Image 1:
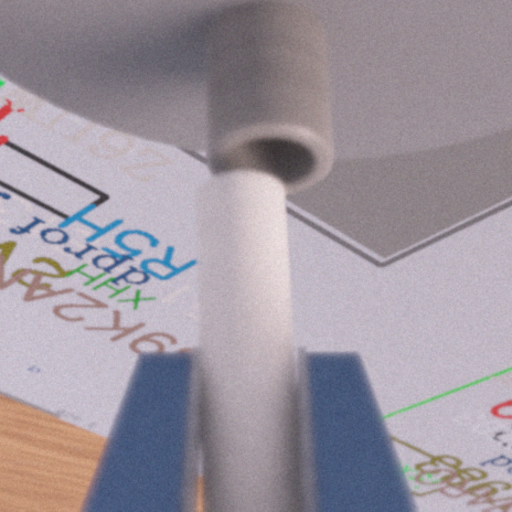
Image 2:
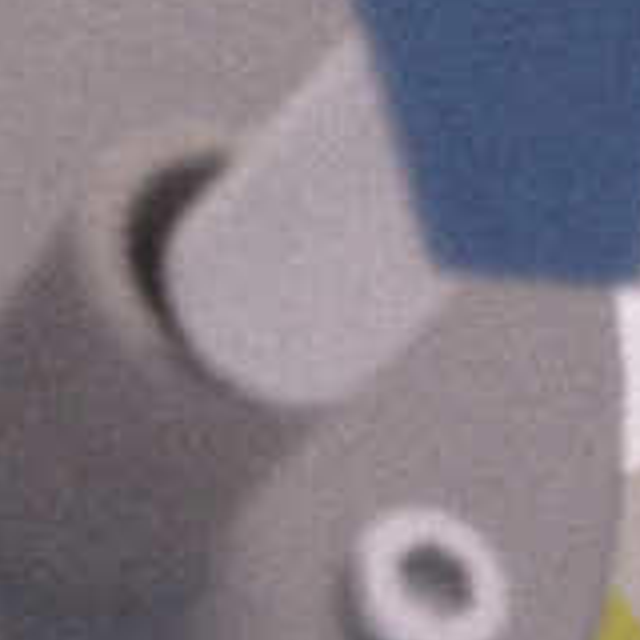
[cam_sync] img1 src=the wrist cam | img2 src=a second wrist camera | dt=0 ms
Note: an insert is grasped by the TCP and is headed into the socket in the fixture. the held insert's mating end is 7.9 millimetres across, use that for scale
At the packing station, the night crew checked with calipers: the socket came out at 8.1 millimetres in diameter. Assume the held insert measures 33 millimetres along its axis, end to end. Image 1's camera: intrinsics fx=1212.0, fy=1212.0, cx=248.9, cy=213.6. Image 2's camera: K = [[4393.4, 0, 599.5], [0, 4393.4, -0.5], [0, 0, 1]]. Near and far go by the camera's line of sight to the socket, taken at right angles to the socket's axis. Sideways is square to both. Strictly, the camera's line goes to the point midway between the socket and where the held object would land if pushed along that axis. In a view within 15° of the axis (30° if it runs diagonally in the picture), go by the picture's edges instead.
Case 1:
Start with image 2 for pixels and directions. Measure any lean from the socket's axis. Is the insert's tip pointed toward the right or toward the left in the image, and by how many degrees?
Toward the left, 2°
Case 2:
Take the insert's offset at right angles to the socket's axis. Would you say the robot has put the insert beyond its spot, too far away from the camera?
No
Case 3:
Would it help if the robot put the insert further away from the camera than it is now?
Yes
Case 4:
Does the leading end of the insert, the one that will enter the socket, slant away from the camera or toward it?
toward
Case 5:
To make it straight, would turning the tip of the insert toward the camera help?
No
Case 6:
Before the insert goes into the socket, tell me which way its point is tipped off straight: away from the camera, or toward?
Toward
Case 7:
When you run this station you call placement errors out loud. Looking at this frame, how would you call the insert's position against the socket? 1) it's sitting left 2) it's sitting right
2
